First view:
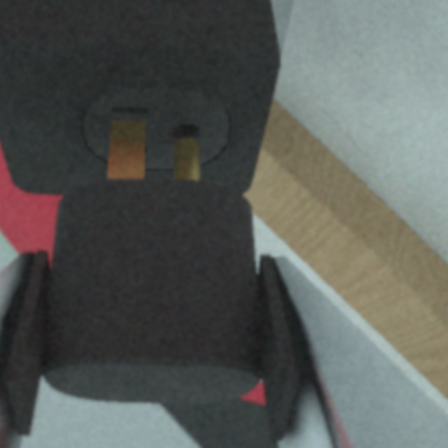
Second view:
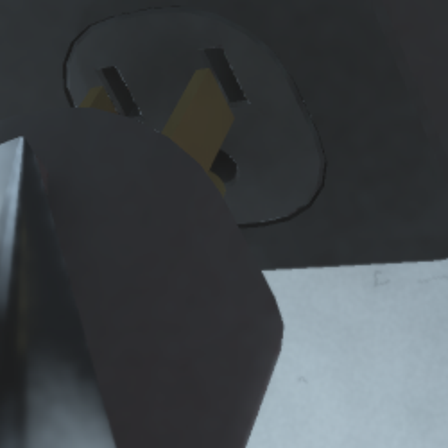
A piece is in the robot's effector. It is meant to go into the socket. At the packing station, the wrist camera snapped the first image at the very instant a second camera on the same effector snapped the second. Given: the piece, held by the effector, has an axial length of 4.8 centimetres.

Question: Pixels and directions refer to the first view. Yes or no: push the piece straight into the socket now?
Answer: Yes. It's lined up and straight, so push it straight in.

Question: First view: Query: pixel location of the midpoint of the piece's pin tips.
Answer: [156, 142]

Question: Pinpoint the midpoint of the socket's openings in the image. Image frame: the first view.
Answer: [156, 132]

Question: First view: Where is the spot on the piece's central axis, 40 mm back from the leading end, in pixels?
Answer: [152, 342]

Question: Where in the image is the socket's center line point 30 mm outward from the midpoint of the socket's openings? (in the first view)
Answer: [153, 273]

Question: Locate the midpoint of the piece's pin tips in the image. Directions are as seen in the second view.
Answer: [182, 139]

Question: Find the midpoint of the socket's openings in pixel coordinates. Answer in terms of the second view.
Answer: [190, 124]

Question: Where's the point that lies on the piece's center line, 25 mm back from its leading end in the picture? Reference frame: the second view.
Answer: [89, 316]

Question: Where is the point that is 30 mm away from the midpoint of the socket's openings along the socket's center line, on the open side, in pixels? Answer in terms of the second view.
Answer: [77, 338]

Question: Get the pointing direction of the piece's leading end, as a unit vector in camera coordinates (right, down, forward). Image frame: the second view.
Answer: [0.40, -0.57, 0.72]

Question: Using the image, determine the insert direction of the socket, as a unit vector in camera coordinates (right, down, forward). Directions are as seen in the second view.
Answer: [0.40, -0.57, 0.72]

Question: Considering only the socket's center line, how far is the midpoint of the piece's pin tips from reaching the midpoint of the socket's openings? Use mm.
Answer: 2 mm

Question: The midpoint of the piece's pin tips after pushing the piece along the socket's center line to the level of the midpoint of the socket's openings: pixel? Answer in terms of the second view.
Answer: [190, 124]

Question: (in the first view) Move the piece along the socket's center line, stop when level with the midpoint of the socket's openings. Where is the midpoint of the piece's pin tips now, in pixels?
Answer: [156, 132]
